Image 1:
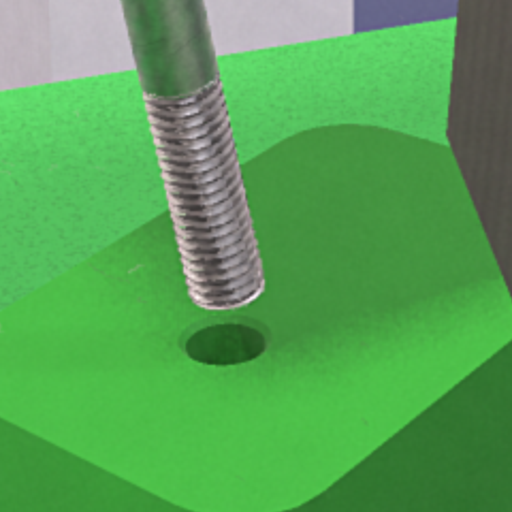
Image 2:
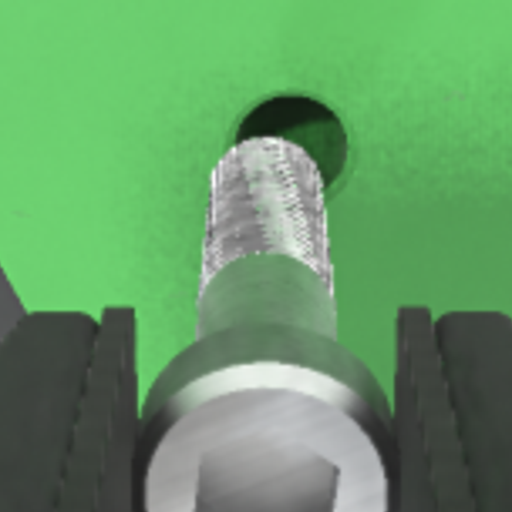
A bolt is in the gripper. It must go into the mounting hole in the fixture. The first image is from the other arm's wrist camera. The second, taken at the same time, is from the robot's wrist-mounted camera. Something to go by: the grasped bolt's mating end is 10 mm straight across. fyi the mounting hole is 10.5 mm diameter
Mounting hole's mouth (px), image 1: (225, 339)
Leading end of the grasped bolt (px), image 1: (227, 290)
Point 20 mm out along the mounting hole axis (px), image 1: (213, 203)
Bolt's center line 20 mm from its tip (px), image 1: (197, 157)
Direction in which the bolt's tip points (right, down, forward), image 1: [0.22, 0.89, 0.40]
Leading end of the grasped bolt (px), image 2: (266, 189)
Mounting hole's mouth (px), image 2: (291, 152)
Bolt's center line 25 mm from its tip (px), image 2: (266, 286)
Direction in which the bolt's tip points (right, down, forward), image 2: [0.00, -0.39, 0.92]
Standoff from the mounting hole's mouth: 8.6 mm
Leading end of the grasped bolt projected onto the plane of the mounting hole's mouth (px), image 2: (264, 150)
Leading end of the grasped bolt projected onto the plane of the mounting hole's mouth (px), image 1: (232, 348)
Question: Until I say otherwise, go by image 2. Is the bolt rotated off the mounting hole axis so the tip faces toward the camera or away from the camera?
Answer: Away
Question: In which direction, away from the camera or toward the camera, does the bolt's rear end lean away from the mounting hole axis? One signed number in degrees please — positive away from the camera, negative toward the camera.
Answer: -8
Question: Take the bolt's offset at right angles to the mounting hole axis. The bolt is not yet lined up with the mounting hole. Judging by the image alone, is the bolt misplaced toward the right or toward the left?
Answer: Toward the left
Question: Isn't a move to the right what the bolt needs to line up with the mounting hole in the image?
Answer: Yes
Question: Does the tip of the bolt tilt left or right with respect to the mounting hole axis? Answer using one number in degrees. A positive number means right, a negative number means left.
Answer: 0
